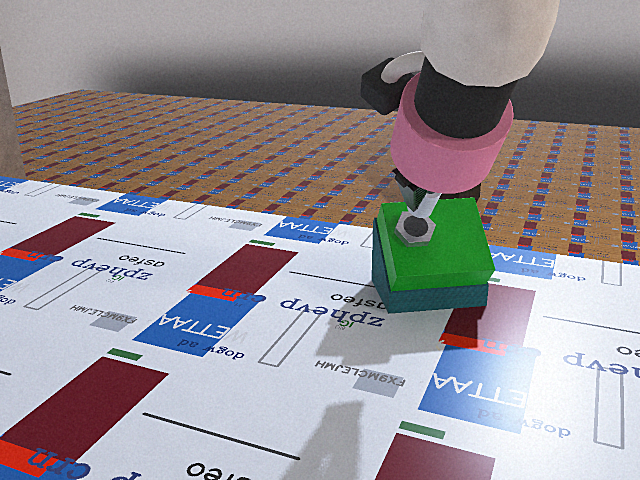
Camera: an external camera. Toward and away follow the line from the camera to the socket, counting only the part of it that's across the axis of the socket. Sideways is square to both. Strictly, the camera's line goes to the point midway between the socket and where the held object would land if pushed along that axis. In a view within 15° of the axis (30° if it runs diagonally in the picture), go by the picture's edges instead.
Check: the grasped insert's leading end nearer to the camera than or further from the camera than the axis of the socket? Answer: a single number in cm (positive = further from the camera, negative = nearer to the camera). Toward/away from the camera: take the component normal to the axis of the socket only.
+0.01

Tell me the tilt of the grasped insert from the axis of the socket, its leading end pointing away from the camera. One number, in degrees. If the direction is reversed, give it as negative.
-6

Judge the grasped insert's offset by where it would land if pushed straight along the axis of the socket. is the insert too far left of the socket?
yes

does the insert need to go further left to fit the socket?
no

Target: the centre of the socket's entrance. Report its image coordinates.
[415, 226]

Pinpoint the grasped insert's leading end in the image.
[419, 207]

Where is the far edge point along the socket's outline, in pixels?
[419, 216]

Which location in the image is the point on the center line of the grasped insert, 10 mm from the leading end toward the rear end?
[422, 201]

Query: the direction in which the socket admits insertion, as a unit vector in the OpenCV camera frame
[-0.06, 0.50, 0.86]

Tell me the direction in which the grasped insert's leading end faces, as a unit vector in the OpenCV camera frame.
[-0.15, 0.55, 0.82]

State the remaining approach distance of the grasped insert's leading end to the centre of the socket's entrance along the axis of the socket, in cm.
2.98 cm

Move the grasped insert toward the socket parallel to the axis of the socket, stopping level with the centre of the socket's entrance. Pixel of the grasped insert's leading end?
[412, 224]

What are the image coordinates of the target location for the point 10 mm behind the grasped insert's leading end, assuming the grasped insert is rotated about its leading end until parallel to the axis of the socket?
[421, 201]
